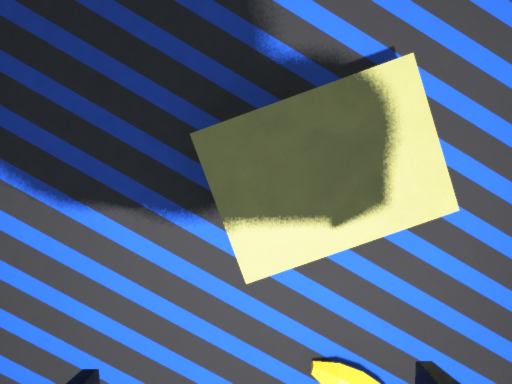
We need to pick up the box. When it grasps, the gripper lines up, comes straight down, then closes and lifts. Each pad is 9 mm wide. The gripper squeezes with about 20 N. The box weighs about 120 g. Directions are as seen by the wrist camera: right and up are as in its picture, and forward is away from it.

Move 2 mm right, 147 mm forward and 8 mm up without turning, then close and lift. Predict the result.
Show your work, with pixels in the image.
Open fingertips: (191, 261) and (329, 258)
Their height above the table: 15 mm
Way in: clear.
The fingers overlap it by 24 mm from their tips.
They meet a corner or a slope.
That's too steep for friction to hold.
Answer: It slips out as the fingers close.
